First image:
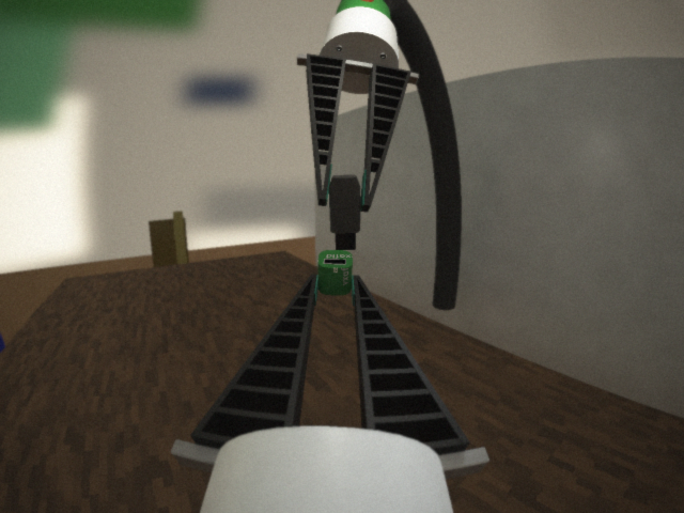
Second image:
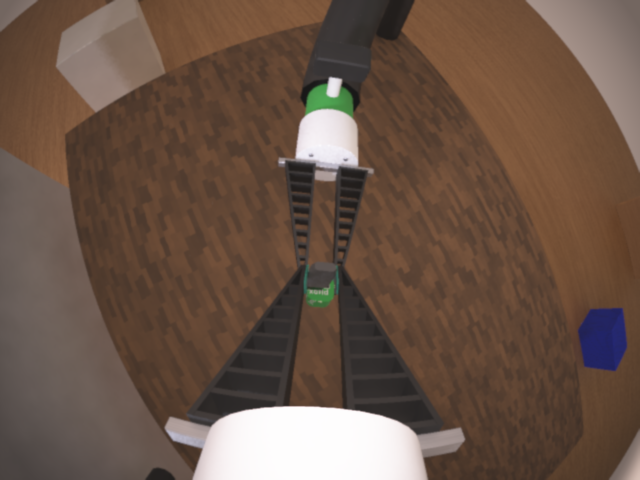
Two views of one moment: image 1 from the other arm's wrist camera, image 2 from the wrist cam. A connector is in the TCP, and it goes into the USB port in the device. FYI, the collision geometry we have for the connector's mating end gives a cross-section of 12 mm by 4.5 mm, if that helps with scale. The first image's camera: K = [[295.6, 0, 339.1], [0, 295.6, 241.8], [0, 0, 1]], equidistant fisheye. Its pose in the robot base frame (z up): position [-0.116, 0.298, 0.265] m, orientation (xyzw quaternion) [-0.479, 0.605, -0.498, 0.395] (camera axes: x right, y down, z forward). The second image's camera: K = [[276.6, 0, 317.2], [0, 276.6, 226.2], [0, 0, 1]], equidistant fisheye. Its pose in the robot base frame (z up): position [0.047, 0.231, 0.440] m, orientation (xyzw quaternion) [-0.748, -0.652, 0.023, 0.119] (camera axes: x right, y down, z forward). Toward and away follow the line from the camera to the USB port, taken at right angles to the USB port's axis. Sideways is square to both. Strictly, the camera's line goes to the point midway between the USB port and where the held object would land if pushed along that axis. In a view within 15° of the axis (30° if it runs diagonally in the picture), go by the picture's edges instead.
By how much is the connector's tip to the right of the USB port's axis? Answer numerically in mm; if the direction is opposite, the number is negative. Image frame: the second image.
-4.3
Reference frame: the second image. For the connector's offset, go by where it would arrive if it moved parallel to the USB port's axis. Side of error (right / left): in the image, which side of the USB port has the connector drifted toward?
Left
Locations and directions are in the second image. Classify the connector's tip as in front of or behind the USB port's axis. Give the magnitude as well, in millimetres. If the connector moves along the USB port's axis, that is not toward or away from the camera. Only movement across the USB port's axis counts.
6.7 mm in front
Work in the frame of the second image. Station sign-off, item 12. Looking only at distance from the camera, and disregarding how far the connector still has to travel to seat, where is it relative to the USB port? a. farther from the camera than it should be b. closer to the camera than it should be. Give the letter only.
b
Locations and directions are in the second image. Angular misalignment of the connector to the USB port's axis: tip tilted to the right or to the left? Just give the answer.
Left
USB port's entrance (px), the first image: (335, 261)
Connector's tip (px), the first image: (345, 248)
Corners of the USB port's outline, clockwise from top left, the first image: (324, 259), (345, 259), (345, 264), (324, 263)
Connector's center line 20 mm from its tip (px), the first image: (345, 217)
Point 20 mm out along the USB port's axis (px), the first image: (335, 231)
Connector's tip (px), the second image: (314, 287)
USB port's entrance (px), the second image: (321, 284)
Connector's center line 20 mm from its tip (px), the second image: (318, 279)
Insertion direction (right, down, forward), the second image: [-0.12, 0.49, 0.86]
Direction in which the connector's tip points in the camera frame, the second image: [-0.16, 0.49, 0.86]
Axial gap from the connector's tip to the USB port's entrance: 6.3 mm
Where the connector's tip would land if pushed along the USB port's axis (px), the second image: (313, 289)
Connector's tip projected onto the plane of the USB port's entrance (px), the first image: (345, 257)
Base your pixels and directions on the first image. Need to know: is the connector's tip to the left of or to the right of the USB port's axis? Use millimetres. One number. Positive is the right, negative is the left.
6.1
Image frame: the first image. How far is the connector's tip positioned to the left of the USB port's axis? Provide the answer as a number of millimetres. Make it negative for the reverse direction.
-6.1
